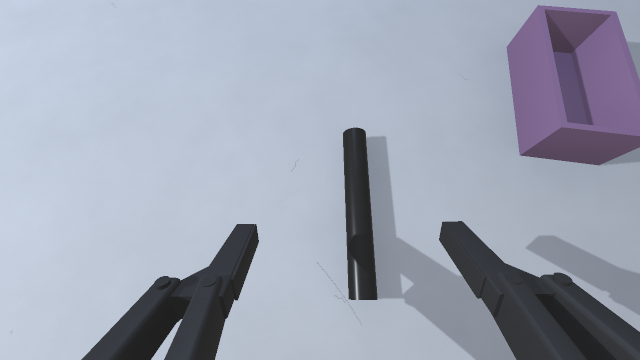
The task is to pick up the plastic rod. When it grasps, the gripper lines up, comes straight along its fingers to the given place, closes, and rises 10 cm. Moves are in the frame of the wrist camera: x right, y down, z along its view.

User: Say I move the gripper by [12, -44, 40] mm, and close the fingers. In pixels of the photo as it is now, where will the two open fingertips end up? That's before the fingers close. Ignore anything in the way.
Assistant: [292, 148] and [430, 145]

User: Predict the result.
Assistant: The fingers miss it, and close on air.

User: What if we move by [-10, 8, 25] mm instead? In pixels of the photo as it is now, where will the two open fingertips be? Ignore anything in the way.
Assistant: [250, 239] and [402, 237]

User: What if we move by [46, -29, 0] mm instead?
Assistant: [358, 170] and [542, 167]
